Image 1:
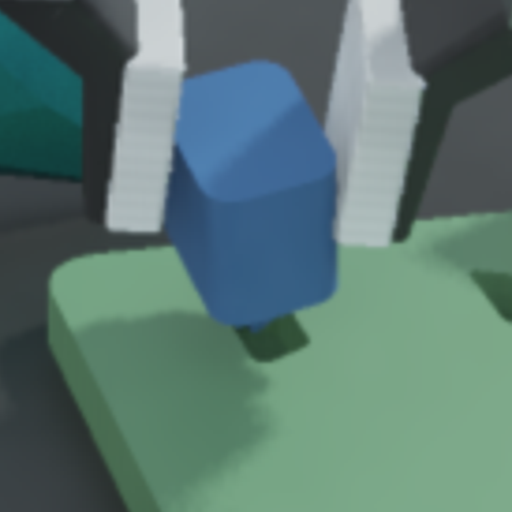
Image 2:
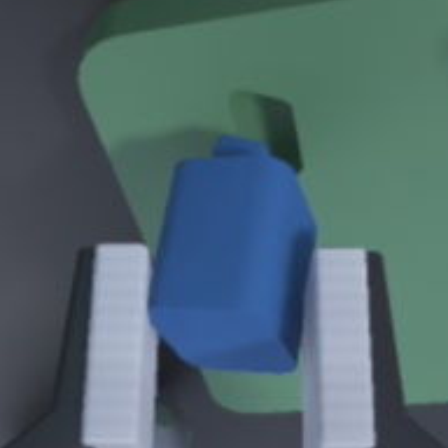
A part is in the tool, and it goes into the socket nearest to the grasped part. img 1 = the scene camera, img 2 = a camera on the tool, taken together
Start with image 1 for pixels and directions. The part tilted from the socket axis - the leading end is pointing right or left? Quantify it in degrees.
right, 4°
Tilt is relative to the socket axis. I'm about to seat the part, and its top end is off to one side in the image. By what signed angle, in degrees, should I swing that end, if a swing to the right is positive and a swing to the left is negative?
4°
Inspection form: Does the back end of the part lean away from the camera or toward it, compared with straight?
The back end leans 16° toward the camera.
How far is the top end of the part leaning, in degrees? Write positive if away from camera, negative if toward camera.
-16°
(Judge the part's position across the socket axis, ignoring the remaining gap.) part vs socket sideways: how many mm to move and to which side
2 mm, right
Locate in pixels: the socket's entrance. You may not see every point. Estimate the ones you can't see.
[263, 320]
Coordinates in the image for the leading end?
[251, 288]
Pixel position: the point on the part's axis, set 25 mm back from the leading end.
[246, 157]
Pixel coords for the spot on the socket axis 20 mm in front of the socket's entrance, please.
[271, 193]
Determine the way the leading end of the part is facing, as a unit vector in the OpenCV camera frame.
[0.12, 0.76, 0.64]
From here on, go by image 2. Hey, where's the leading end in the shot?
[255, 163]
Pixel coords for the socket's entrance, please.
[269, 141]
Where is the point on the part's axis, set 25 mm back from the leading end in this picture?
[228, 311]
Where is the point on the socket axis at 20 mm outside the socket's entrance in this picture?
[263, 235]
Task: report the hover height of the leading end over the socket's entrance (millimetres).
5 mm
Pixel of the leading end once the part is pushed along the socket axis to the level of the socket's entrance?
[257, 141]
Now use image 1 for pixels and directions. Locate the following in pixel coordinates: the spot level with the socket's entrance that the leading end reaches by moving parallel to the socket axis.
[249, 320]
